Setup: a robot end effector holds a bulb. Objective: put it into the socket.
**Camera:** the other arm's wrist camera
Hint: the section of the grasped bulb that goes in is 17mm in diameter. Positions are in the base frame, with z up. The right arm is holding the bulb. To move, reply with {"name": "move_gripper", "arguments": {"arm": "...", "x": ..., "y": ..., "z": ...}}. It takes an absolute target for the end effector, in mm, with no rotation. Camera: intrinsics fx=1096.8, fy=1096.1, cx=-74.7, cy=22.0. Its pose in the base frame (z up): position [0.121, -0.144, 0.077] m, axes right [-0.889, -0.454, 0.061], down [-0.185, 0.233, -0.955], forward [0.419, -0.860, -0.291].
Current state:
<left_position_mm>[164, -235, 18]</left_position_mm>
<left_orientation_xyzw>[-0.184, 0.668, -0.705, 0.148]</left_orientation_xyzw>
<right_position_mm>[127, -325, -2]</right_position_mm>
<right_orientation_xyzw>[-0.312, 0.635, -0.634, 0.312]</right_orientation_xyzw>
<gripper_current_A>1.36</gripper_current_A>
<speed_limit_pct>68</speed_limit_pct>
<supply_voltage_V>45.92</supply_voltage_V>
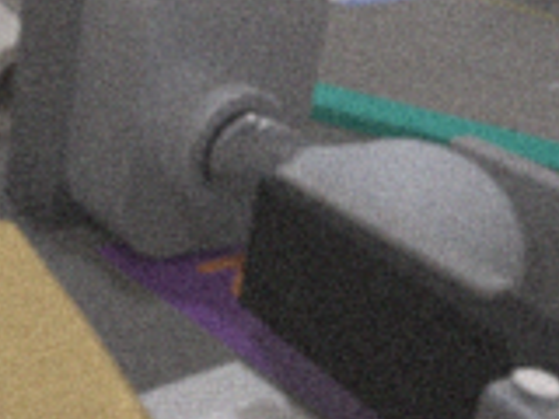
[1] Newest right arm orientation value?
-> [-0.312, 0.635, -0.634, 0.312]

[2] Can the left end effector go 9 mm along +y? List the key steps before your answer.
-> Now at [164, -235, 18]
Move by [0, 9, 0]
x: 164 + 0 = 164
y: -235 + 9 = -226
z: 18 + 0 = 18
So: {"name": "move_gripper", "arguments": {"arm": "left", "x": 164, "y": -226, "z": 18}}

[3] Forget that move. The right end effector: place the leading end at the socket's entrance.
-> {"name": "move_gripper", "arguments": {"arm": "right", "x": 128, "y": -326, "z": -2}}
